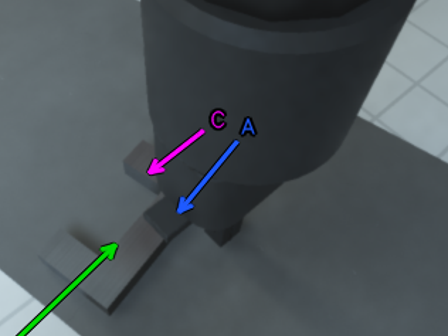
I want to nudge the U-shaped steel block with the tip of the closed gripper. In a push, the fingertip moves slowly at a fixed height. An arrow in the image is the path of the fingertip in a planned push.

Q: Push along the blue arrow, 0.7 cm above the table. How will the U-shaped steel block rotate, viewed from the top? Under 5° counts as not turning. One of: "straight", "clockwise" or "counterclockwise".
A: clockwise
